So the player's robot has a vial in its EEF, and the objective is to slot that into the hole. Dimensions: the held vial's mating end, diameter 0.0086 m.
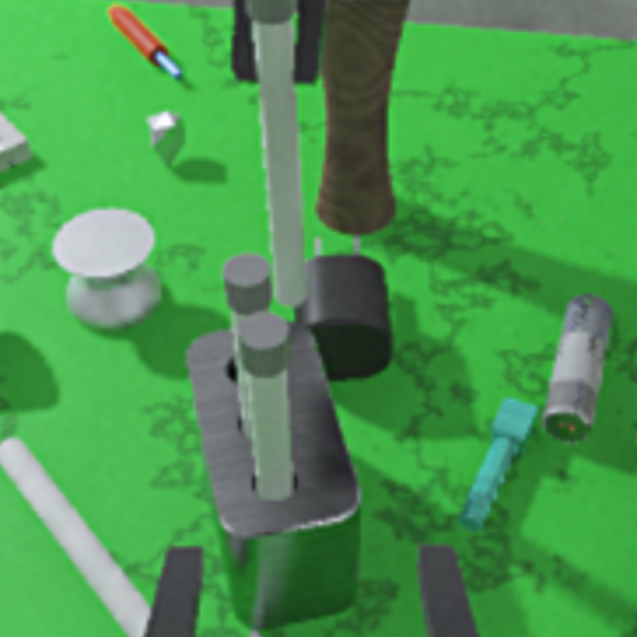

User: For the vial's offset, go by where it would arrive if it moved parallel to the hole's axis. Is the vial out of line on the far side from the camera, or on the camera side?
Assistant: On the far side from the camera, 19.7 mm.
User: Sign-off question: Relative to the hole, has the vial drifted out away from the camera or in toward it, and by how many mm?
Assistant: Out away from the camera, 19.7 mm
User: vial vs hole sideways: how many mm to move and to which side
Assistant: 13.5 mm, left
